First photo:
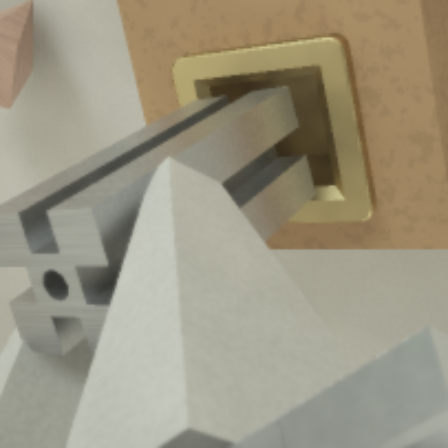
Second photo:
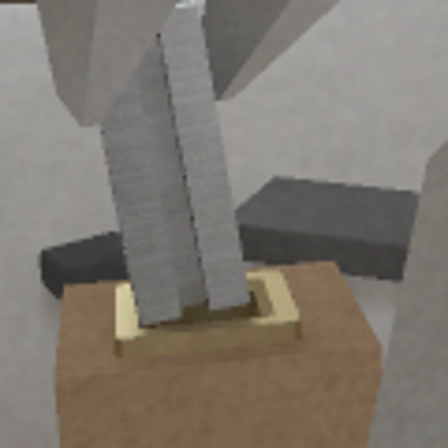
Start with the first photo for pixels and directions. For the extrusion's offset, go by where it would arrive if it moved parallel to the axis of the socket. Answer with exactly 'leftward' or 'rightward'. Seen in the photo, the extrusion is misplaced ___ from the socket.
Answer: leftward
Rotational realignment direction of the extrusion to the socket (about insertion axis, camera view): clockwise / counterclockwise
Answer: clockwise
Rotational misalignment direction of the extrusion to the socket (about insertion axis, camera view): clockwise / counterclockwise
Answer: counterclockwise
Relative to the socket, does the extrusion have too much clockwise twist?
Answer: No.
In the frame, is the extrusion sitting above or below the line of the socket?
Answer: Below
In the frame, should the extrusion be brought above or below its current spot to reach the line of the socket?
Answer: Above
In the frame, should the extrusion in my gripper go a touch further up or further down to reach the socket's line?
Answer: up
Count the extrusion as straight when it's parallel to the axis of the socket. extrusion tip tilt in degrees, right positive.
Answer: 6
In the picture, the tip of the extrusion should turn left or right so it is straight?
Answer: left
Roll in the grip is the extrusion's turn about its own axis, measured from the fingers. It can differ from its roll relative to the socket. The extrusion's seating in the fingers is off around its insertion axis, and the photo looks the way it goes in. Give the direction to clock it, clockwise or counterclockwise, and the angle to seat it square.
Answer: counterclockwise, 31°
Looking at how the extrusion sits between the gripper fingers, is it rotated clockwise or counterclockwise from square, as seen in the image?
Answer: Clockwise
